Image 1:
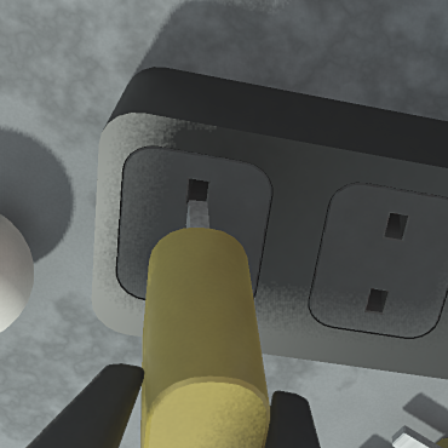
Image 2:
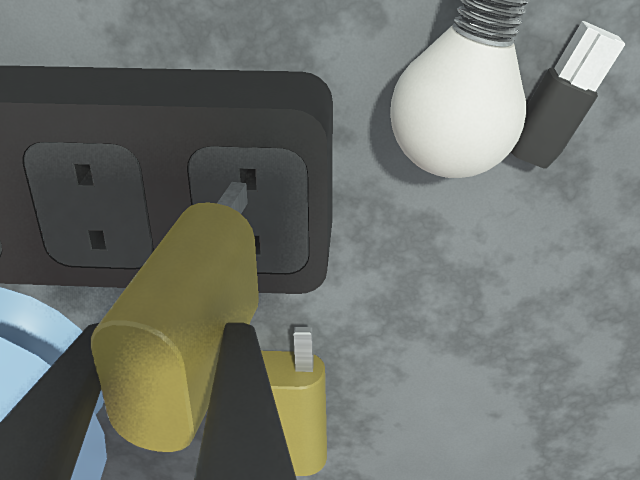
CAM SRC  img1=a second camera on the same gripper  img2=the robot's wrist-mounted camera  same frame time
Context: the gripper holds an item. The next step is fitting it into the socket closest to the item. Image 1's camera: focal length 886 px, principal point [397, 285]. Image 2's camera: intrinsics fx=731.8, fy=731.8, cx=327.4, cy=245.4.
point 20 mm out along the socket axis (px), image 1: [180, 280]
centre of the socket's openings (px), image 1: [192, 234]
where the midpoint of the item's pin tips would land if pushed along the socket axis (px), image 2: [247, 212]
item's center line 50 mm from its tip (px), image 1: [200, 398]
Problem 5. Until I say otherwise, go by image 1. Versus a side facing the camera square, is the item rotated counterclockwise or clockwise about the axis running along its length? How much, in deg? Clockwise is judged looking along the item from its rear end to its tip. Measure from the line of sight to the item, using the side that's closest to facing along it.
clockwise, 8°
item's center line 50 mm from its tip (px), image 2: [173, 341]
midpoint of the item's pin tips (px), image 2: [243, 226]
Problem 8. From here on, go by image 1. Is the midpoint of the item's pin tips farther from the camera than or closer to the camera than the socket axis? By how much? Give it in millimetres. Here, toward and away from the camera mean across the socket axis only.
farther, 0.4 mm
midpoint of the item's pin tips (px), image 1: [191, 253]
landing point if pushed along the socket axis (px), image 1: [196, 236]
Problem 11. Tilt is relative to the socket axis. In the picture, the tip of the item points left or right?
left
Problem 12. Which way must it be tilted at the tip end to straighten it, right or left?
right
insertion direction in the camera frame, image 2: [0.06, -0.55, 0.84]
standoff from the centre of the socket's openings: 7.6 mm
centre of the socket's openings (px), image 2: [250, 213]
